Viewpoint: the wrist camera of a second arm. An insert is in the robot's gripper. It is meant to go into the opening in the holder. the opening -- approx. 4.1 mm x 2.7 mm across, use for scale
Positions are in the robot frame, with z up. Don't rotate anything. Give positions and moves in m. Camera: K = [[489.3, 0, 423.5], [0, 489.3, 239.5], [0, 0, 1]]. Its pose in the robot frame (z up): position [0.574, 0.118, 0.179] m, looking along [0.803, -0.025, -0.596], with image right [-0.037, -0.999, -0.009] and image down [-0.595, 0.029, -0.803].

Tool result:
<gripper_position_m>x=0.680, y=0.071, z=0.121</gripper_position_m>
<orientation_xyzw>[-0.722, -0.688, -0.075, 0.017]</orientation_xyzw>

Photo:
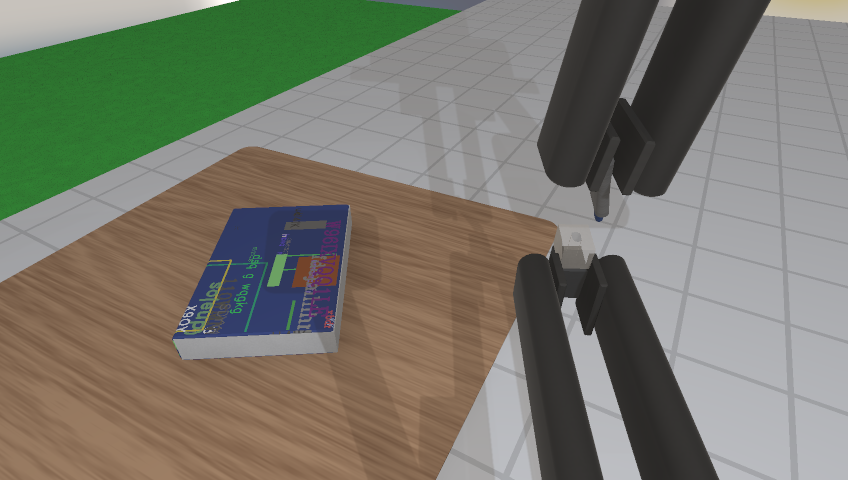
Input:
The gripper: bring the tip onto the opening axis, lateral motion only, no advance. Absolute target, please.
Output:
x=0.681, y=0.075, z=0.121
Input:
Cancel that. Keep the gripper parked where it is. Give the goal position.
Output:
x=0.680, y=0.071, z=0.121
